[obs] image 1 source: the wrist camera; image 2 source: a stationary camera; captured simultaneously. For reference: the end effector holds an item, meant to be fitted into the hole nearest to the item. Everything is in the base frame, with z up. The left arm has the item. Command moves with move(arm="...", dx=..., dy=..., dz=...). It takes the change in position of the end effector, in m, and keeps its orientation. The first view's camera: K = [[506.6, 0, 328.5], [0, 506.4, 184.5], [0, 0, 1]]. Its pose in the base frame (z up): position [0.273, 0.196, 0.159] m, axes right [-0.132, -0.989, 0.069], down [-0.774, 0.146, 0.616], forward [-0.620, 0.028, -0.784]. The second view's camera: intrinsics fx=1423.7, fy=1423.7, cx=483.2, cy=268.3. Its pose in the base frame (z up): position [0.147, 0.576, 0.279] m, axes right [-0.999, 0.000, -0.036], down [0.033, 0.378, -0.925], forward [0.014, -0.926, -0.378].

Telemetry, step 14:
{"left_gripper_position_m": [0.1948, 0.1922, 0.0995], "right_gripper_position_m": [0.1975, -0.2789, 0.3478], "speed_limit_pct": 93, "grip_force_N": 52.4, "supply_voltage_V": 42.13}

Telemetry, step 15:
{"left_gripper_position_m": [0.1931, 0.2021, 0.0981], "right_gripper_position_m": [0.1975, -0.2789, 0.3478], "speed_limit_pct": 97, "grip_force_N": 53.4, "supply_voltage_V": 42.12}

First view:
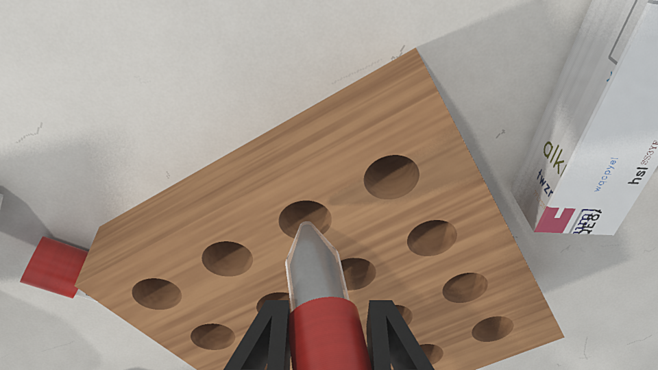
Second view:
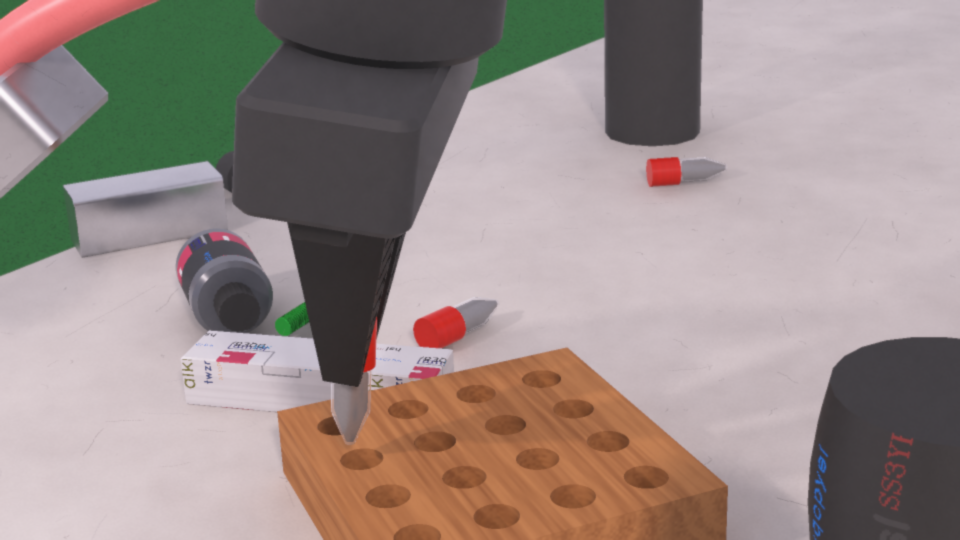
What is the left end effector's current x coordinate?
0.1931 m
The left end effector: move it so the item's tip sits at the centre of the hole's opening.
move(arm="left", dx=-0.0032, dy=0.0006, dz=-0.0052)
